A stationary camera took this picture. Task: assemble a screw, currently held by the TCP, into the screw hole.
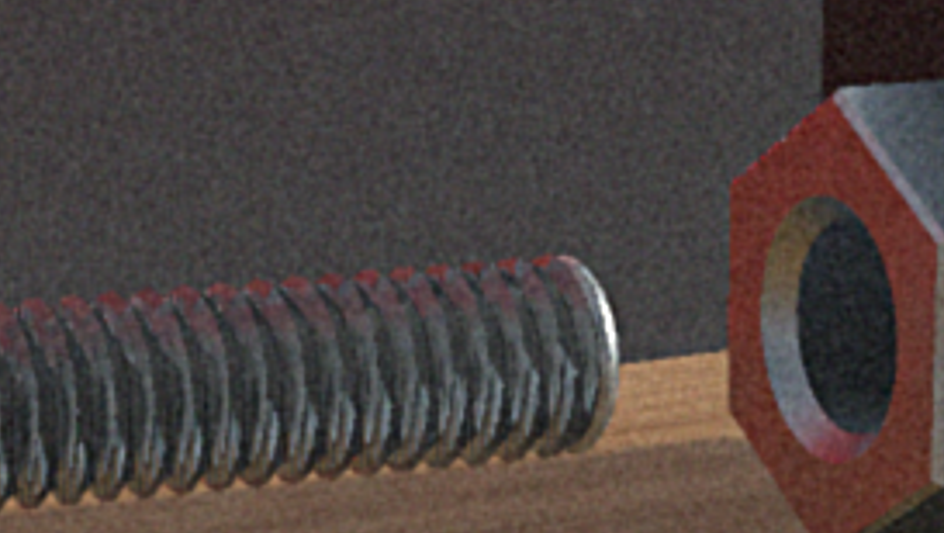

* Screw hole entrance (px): [827, 329]
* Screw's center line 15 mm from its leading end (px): [293, 380]
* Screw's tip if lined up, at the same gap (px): [572, 352]
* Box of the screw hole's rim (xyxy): [773, 221, 883, 436]
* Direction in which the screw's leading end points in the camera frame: [0.95, -0.09, 0.31]
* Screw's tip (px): [575, 354]
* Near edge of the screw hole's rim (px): [883, 324]

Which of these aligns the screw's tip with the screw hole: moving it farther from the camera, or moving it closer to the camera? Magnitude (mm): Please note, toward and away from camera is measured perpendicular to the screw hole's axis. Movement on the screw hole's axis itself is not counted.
0.3 mm farther

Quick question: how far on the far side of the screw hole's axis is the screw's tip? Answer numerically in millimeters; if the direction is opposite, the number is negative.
-0.3

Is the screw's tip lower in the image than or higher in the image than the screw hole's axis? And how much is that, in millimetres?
0.1 mm lower
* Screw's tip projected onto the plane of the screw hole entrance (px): [830, 330]
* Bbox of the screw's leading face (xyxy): [531, 256, 621, 451]

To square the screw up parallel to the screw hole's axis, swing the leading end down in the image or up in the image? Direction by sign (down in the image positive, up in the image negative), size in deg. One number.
0.0
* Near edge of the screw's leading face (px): [621, 350]
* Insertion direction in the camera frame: [0.95, -0.09, 0.31]
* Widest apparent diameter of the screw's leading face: 196 px
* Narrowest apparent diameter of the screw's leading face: 89 px
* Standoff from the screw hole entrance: 14.1 mm

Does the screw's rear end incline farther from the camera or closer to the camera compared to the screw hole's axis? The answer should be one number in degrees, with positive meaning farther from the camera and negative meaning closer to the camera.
0.0
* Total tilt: 0.0°
